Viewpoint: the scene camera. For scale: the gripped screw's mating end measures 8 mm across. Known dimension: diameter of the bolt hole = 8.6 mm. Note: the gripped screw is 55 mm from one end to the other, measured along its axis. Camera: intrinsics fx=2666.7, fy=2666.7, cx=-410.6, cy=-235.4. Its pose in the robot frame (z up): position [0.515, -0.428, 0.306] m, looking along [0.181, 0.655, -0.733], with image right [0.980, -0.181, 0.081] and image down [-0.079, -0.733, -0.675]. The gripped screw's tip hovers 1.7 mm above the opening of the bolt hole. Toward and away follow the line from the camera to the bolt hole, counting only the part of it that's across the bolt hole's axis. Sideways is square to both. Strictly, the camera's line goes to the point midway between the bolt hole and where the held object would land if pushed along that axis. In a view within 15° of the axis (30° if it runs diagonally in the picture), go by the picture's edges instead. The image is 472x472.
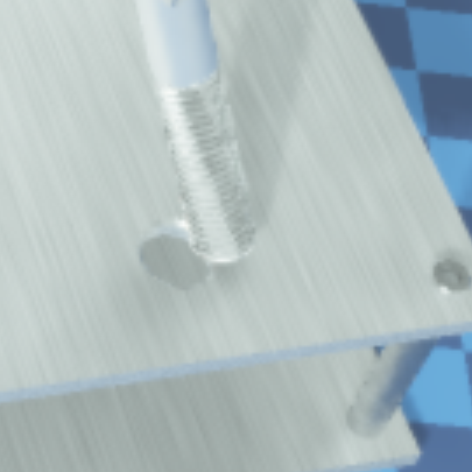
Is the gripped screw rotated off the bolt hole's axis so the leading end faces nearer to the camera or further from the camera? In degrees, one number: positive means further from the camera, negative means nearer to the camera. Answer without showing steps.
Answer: -2

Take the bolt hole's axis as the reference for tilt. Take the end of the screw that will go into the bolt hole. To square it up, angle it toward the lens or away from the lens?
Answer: Away from the lens

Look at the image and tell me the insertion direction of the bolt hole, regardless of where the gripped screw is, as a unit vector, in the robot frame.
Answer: [0.00, 0.00, -1.00]

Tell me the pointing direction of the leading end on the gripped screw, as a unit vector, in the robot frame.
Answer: [0.31, -0.28, -0.91]

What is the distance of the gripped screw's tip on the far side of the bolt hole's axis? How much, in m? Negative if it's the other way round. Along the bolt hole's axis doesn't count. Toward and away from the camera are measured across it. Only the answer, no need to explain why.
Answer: 0.0034

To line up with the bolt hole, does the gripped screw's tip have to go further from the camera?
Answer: No

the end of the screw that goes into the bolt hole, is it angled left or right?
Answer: right

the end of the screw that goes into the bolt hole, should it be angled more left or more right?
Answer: left

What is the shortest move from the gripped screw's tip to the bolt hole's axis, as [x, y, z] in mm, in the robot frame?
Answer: [-5.4, 0.0, 0.0]
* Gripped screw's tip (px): (223, 240)
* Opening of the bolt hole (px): (177, 253)
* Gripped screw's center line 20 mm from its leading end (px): (197, 119)
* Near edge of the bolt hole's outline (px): (165, 279)
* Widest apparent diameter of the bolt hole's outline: 74 px
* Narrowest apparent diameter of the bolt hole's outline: 57 px
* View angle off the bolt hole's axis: 36 degrees
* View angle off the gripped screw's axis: 44 degrees
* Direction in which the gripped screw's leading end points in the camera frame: [0.28, 0.80, 0.54]
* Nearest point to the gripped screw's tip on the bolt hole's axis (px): (181, 245)
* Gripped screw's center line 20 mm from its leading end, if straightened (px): (267, 145)
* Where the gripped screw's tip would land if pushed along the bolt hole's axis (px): (219, 247)
